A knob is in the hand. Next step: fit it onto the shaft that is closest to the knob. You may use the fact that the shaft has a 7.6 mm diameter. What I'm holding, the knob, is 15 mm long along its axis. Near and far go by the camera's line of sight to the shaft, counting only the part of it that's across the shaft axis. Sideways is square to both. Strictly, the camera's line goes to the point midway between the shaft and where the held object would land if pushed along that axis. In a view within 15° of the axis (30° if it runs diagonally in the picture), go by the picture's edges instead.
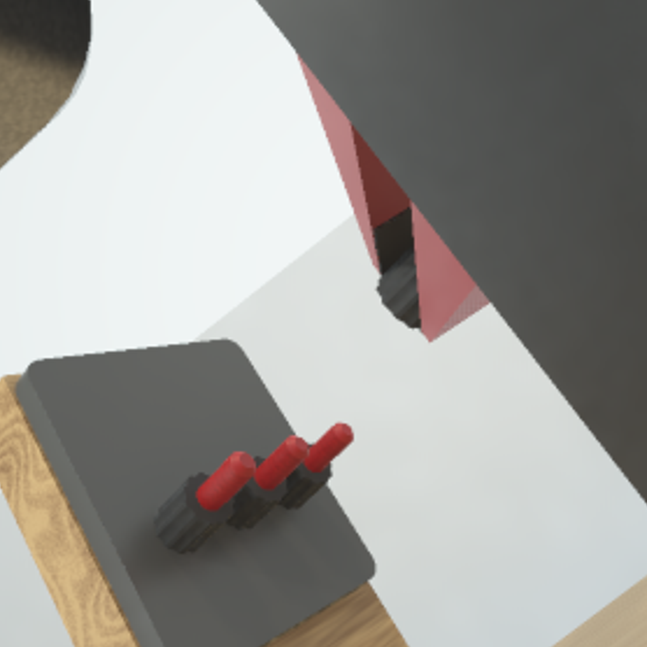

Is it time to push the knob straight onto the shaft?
Yes. It's lined up and straight, so push it straight on.
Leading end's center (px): (402, 304)
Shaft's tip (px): (247, 460)
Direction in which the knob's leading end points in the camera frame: [-0.65, 0.66, 0.38]
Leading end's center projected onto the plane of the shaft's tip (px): (247, 460)
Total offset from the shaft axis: 0.0 mm
